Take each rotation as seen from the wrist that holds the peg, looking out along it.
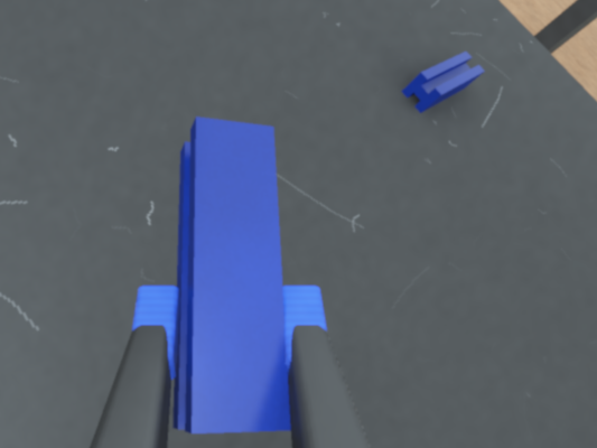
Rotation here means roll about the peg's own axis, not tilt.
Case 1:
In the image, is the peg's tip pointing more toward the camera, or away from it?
away
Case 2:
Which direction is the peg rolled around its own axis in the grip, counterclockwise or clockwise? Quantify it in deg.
15.6° clockwise
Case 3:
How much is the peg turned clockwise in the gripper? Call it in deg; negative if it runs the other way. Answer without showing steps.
15.6
